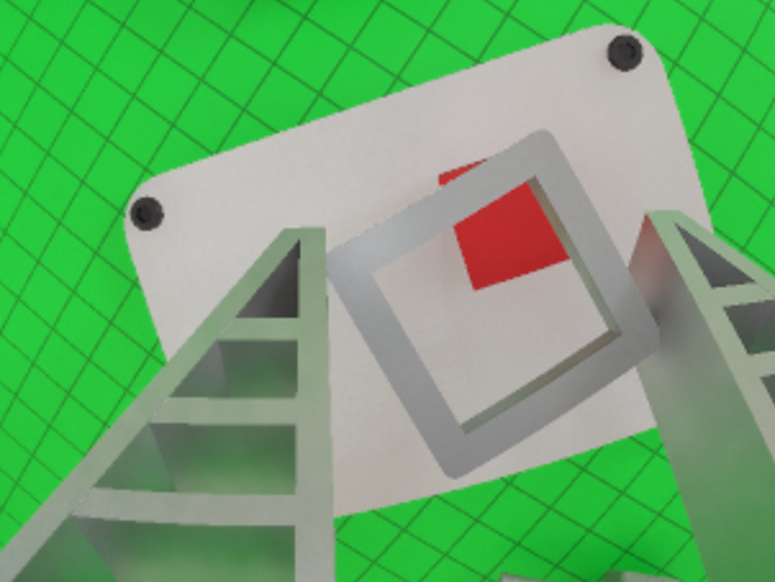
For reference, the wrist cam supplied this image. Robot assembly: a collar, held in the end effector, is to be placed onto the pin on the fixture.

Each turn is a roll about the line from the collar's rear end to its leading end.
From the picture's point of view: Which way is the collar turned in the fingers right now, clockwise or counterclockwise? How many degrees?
28.1° counterclockwise
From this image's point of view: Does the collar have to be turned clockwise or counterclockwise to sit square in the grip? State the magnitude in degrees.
28.1° clockwise
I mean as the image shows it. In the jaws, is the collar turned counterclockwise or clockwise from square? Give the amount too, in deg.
28.1° counterclockwise
